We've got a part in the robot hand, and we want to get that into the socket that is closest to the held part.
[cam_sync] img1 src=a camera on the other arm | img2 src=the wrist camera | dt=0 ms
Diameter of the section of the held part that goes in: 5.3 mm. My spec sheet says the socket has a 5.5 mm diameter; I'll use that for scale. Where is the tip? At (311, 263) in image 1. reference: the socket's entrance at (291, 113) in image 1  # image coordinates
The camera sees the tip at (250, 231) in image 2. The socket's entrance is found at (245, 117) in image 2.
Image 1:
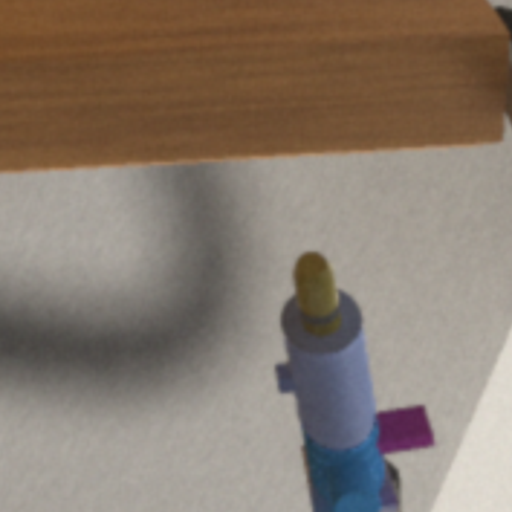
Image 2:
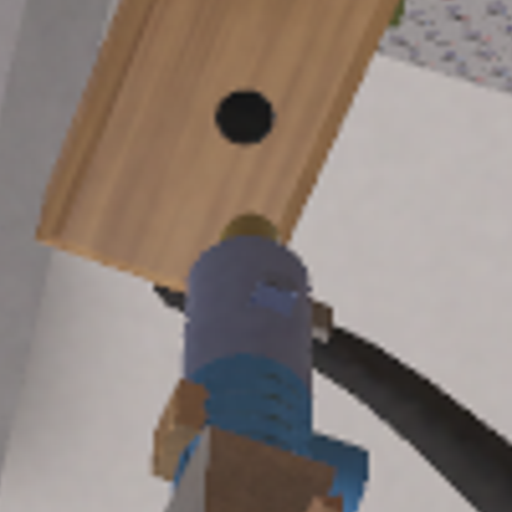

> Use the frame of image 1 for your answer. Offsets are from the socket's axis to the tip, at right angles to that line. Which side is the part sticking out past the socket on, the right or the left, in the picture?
right

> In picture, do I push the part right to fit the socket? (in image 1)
No

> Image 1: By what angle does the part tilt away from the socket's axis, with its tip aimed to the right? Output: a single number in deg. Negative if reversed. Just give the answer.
-7
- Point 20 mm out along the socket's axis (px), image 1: (293, 247)
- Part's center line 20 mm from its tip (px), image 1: (332, 385)
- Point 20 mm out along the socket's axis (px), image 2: (248, 199)
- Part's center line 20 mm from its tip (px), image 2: (246, 368)
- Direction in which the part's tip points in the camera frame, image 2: [0.04, -0.47, 0.88]
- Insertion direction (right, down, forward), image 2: [0.01, -0.36, 0.93]
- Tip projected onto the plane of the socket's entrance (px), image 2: (247, 139)
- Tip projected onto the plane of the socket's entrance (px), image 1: (310, 118)
